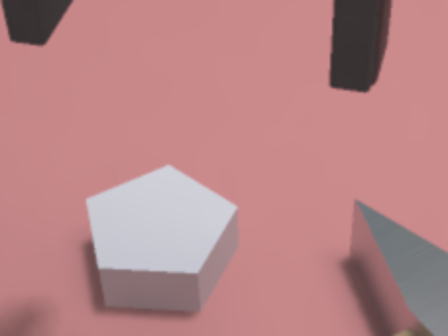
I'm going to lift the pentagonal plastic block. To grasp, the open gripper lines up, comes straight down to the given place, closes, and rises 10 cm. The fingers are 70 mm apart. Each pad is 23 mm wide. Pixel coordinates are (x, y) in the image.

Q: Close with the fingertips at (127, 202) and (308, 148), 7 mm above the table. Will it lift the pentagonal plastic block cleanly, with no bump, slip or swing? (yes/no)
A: no
